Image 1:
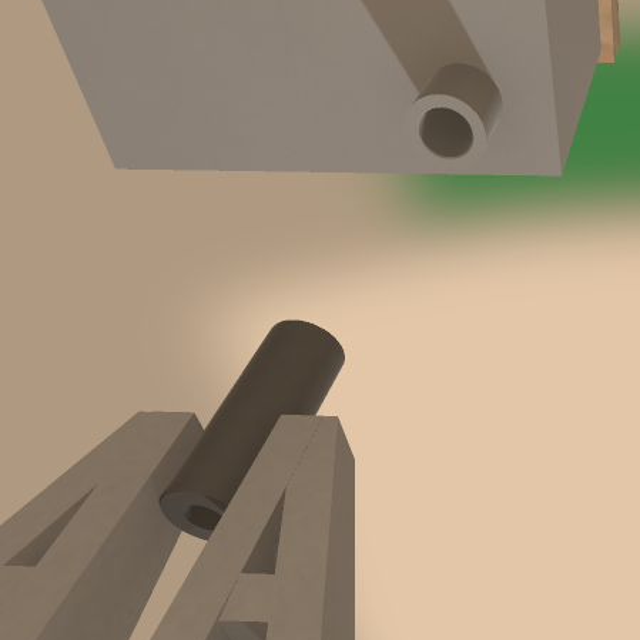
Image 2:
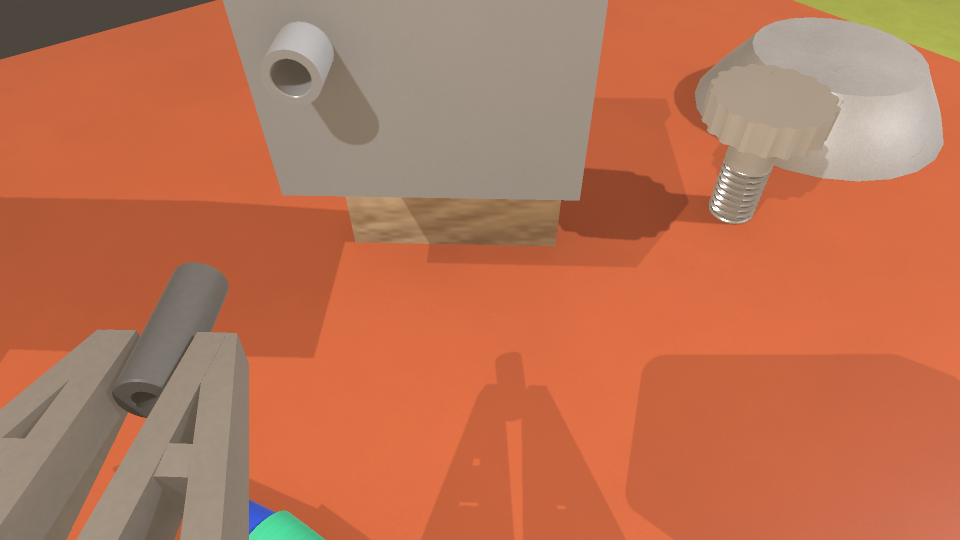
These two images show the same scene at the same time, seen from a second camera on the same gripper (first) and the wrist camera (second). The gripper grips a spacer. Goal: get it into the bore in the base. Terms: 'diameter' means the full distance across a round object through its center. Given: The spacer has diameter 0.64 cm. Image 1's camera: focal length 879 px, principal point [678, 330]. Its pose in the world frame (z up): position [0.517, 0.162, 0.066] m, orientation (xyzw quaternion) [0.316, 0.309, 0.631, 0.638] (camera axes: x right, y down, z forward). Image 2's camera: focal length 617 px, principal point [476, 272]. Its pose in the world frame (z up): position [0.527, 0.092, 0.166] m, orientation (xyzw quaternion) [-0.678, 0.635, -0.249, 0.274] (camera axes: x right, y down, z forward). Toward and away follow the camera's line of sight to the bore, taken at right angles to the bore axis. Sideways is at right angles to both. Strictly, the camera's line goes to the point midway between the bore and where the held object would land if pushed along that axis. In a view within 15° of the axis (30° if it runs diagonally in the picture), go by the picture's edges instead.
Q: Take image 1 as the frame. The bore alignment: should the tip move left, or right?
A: right
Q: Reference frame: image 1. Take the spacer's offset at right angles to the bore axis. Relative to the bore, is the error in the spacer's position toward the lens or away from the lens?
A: Toward the lens
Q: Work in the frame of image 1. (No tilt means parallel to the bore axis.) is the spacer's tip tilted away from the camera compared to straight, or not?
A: no
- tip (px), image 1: [307, 348]
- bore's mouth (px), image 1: [445, 133]
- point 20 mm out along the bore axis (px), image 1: [398, 213]
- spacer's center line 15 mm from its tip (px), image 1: [221, 491]
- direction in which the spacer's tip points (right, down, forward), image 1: [0.10, -0.67, 0.73]
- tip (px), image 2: [201, 282]
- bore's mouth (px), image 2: [291, 78]
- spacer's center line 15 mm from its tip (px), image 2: [155, 382]
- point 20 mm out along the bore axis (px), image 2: [257, 148]
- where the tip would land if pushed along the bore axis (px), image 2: [293, 86]
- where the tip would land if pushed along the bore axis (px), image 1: [443, 122]
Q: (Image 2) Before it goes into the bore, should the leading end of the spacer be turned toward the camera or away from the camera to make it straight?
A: toward
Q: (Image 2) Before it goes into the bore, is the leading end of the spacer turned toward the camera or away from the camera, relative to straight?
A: away
